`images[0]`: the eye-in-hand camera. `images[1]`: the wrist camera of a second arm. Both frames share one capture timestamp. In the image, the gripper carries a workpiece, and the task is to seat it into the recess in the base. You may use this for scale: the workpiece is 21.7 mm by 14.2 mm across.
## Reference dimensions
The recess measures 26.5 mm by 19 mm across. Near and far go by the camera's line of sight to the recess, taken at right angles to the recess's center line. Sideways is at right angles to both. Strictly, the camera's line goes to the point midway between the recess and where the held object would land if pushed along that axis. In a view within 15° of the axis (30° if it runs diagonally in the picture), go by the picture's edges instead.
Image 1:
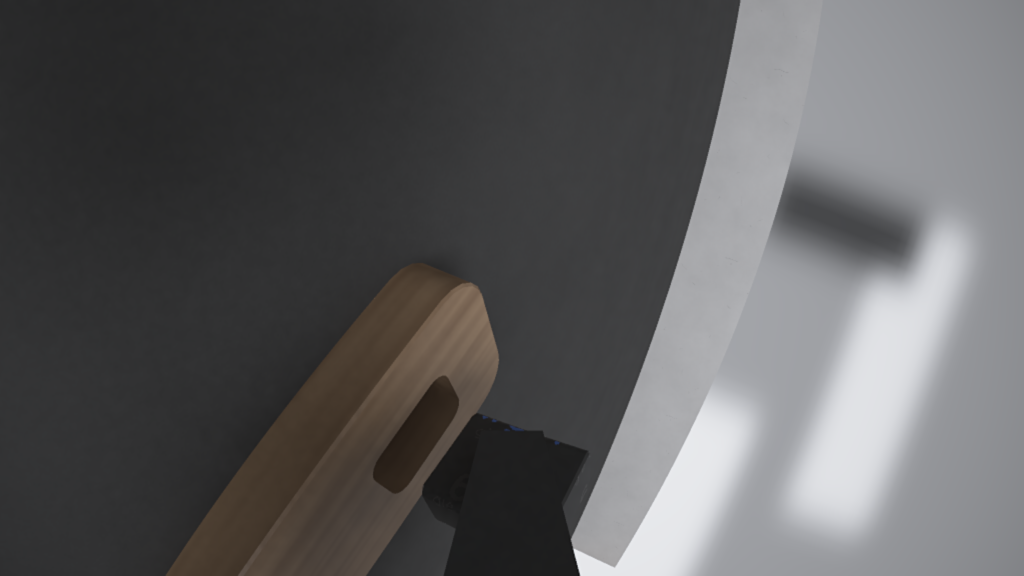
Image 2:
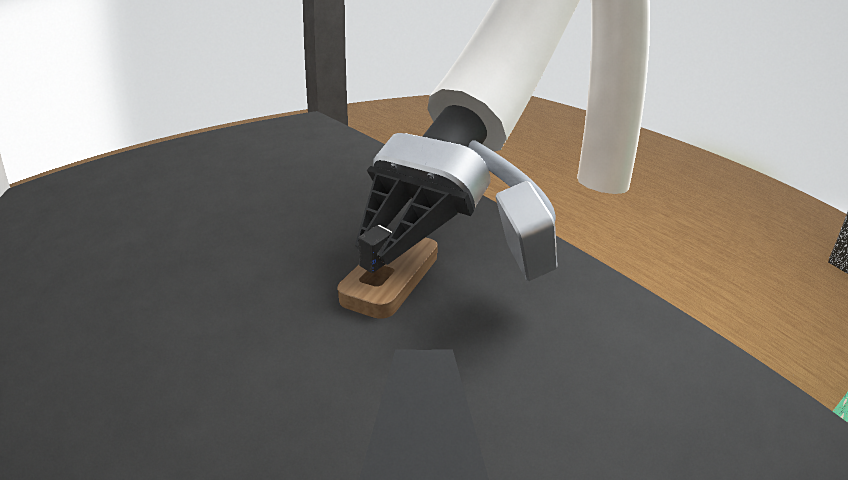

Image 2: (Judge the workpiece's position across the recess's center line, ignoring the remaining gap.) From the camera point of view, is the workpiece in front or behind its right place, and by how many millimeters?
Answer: Behind, 2 mm
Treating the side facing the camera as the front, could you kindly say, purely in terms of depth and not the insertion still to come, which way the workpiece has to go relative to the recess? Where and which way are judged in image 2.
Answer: Toward the front
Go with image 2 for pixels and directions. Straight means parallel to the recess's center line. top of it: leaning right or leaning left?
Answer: right
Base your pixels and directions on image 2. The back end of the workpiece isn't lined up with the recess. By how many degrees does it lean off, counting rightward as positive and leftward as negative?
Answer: +3°
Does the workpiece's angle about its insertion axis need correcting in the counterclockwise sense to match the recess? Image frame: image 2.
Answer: Yes.
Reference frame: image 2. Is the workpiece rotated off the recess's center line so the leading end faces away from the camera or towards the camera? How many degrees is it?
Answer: away, 8 degrees
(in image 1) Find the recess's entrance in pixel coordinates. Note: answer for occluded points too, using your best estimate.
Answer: (419, 437)
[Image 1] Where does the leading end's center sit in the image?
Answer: (455, 466)
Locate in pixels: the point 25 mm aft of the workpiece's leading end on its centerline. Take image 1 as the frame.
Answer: (568, 510)
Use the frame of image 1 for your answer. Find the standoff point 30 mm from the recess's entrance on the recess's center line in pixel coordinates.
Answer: (544, 506)
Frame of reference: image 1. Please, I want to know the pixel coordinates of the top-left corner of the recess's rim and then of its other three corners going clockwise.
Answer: (443, 367), (462, 405), (399, 497), (366, 475)
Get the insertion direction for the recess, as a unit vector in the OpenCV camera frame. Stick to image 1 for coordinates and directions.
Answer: [-0.86, -0.34, 0.39]
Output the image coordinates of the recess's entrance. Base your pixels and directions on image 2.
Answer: (376, 274)
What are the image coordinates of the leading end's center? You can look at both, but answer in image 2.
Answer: (375, 262)
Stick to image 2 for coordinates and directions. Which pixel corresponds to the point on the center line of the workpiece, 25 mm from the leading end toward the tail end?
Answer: (375, 234)
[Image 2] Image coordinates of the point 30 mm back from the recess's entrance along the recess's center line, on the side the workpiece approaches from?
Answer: (375, 239)
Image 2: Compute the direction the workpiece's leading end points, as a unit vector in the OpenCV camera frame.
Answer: [-0.08, 0.80, 0.60]
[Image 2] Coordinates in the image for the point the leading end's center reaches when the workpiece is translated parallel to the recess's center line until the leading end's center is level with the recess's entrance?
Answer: (375, 273)
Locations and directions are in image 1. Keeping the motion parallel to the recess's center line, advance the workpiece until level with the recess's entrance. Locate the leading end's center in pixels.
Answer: (418, 443)
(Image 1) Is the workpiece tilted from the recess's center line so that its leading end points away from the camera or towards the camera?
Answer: away
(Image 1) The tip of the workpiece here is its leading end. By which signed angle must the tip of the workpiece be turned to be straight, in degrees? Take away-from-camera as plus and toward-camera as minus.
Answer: -6°
